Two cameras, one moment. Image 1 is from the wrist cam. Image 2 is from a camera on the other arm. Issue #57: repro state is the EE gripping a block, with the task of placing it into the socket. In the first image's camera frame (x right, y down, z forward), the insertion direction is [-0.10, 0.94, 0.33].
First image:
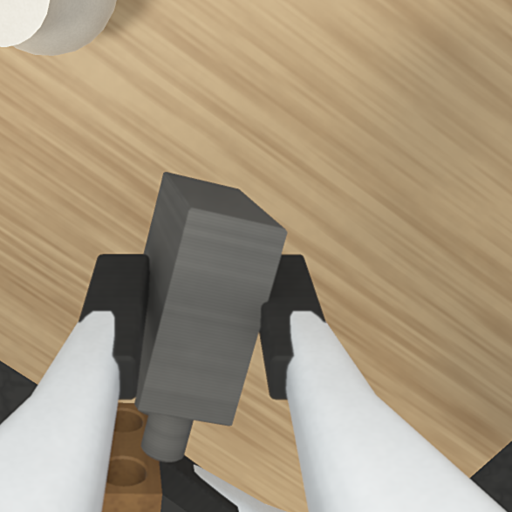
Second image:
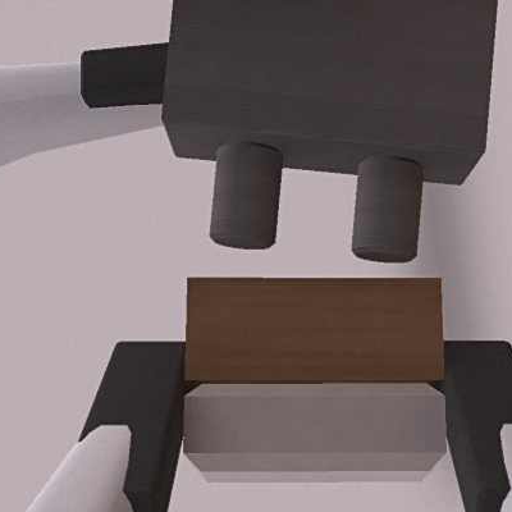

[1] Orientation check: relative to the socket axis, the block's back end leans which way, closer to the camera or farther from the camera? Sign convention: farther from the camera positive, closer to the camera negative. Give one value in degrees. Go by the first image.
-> 6

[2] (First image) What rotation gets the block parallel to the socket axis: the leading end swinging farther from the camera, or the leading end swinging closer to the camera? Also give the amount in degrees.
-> 6° farther

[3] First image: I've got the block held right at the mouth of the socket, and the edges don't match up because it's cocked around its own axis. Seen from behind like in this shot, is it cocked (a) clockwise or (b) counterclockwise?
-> b

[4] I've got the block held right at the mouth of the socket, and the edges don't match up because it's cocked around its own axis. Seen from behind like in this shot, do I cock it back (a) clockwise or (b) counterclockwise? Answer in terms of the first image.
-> a

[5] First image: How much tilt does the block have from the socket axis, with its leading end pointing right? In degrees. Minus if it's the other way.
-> -9

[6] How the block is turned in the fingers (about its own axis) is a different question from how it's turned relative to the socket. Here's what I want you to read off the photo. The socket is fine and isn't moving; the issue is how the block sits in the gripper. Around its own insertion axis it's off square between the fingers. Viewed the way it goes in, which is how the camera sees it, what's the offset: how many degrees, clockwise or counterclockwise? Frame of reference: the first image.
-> 8 degrees counterclockwise

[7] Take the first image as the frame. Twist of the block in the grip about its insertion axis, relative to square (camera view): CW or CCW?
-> CCW

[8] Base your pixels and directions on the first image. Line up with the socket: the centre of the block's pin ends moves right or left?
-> left

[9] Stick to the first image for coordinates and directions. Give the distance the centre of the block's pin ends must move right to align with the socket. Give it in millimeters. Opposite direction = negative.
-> -6.6

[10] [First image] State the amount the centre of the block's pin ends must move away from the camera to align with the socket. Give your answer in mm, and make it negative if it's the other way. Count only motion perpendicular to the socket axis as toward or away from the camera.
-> -0.3
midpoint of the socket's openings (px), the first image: (122, 443)
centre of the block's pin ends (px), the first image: (157, 429)
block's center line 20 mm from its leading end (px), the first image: (181, 336)
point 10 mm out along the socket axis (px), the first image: (125, 399)
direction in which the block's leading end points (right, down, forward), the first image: [-0.25, 0.94, 0.22]
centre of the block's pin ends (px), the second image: (313, 251)
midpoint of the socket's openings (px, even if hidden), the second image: (314, 294)
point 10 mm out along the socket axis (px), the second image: (313, 221)
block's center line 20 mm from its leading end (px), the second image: (327, 94)
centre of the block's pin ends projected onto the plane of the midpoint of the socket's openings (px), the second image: (313, 278)
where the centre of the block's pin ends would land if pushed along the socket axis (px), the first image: (155, 445)

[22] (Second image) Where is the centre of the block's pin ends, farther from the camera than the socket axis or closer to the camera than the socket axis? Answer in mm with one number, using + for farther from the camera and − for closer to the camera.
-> -6.6

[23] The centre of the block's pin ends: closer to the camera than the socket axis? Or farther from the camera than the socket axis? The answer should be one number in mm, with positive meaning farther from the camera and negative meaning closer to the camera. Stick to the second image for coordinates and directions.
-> -6.6
